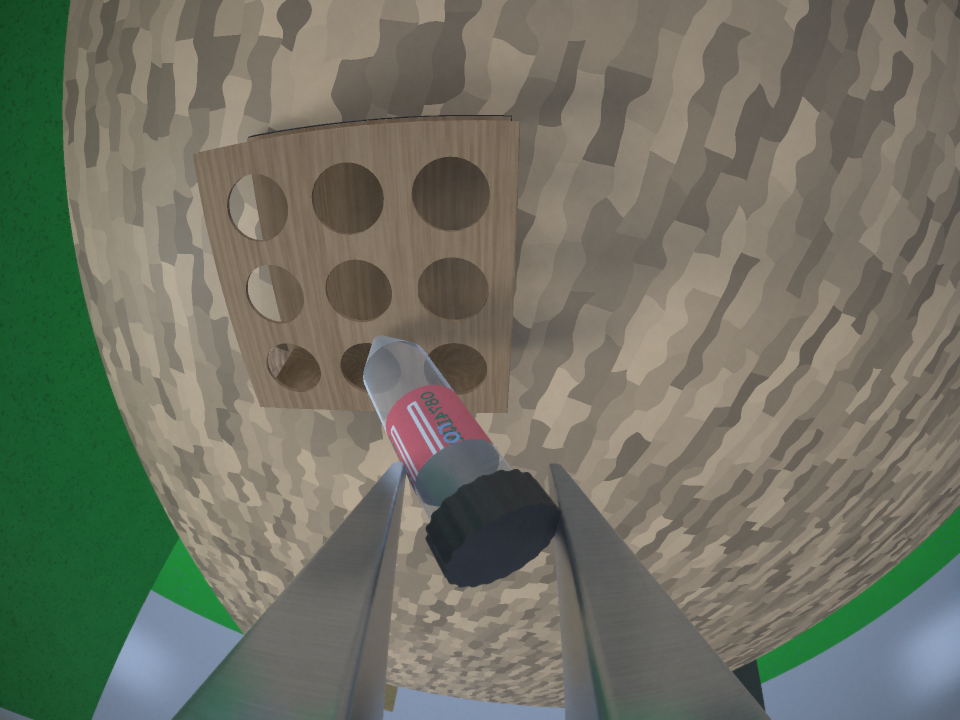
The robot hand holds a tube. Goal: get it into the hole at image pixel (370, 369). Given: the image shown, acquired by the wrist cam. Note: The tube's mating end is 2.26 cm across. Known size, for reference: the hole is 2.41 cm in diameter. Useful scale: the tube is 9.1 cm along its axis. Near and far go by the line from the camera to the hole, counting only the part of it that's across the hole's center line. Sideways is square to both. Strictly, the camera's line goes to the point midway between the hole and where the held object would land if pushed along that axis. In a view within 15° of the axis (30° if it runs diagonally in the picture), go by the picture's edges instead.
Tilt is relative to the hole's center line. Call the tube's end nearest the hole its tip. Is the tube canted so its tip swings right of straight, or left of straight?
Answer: Left
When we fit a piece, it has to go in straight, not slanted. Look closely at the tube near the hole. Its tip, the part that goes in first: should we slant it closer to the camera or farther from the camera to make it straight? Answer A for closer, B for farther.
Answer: A
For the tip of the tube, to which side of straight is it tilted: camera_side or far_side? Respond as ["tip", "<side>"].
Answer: ["tip", "far_side"]
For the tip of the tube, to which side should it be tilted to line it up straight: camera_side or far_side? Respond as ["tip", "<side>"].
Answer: ["tip", "camera_side"]
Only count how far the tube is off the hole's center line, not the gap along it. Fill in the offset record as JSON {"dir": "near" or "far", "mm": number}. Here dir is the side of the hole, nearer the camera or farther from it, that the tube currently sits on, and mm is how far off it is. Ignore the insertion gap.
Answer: {"dir": "near", "mm": 15}
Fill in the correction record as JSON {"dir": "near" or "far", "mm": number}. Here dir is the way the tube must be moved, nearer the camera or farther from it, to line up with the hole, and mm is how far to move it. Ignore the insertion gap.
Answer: {"dir": "far", "mm": 15}
